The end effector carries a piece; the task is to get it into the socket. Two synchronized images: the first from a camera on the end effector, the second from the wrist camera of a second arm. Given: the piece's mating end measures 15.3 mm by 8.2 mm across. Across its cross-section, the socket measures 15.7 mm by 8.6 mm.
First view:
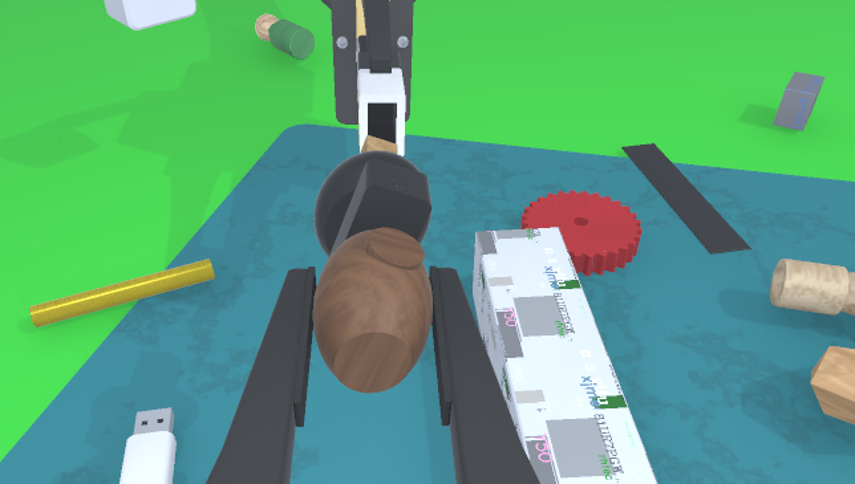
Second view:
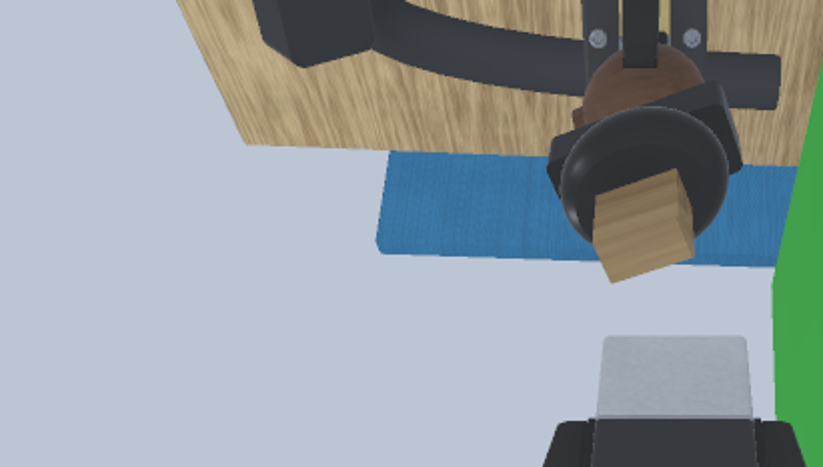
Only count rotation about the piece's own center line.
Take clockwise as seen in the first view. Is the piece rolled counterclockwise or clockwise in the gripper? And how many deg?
20° clockwise
